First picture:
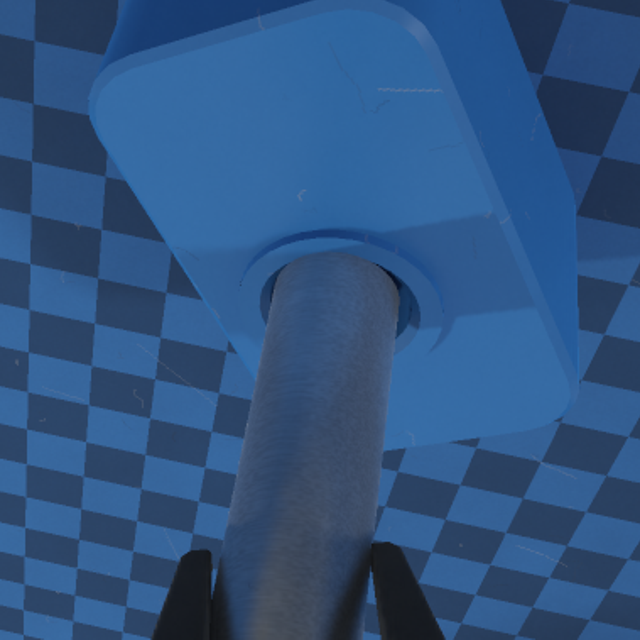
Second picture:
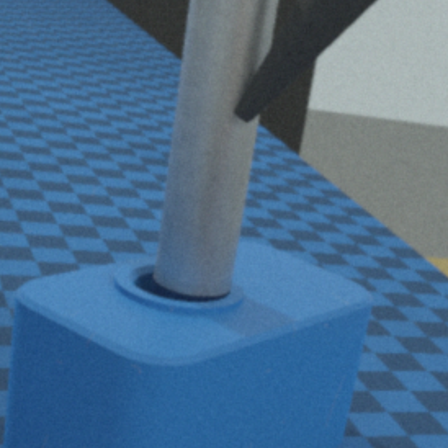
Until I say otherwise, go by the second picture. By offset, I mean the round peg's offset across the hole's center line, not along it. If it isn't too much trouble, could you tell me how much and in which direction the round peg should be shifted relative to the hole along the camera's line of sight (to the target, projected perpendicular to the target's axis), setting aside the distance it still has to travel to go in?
2.2 mm toward the camera
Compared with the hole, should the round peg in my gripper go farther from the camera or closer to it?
It should go closer to the camera.
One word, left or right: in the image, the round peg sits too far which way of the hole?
right
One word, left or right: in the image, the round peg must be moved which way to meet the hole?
left
